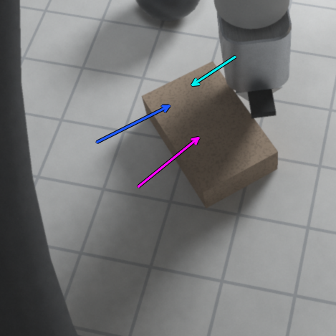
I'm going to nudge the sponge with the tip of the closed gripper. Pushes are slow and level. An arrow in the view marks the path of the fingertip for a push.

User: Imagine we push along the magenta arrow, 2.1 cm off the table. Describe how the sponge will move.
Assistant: It slides along with almost no turn.
